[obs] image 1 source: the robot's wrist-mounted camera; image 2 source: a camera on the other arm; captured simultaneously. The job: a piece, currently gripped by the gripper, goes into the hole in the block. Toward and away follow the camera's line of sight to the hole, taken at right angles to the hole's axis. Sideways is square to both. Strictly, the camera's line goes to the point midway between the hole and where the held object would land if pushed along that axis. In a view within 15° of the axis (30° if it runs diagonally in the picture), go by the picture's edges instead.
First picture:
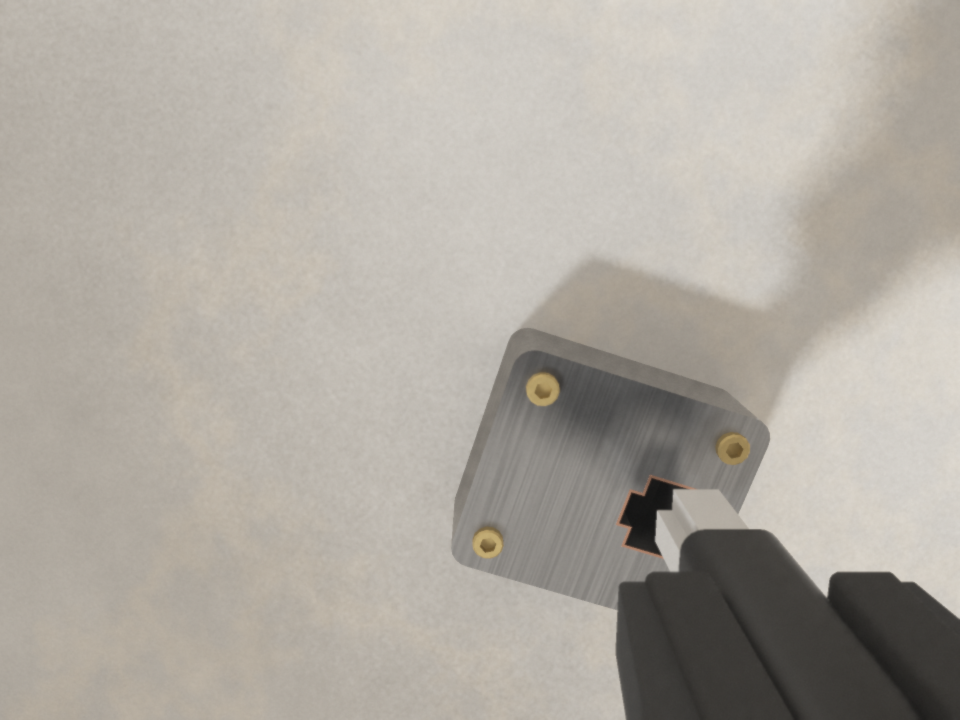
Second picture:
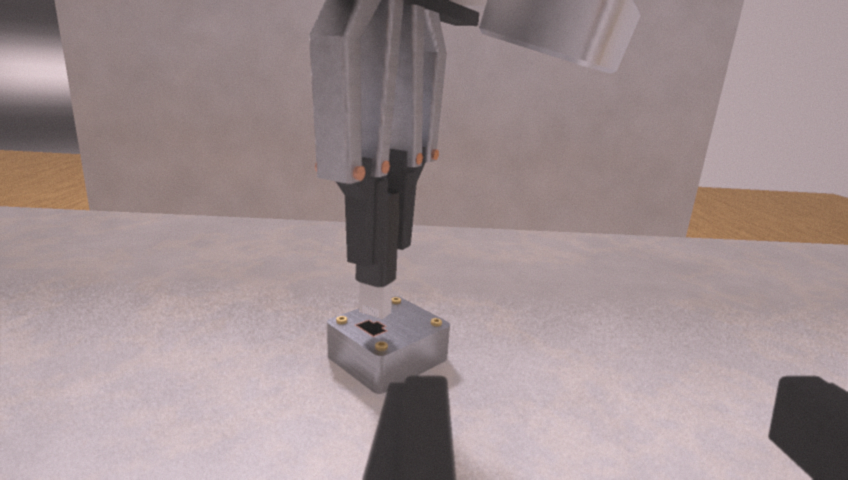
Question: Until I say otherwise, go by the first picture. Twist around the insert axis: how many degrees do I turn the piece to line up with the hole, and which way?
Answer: 18°, clockwise

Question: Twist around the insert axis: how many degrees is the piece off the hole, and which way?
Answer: 18°, counterclockwise

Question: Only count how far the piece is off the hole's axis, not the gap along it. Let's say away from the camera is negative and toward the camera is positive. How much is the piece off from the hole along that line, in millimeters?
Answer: +1.6 mm

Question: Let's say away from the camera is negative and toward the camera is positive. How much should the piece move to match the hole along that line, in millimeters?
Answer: -1.6 mm

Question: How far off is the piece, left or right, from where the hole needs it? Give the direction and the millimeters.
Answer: 4.0 mm right

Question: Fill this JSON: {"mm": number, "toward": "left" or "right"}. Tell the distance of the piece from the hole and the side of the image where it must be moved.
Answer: {"mm": 4.0, "toward": "left"}

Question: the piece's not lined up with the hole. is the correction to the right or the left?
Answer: to the left
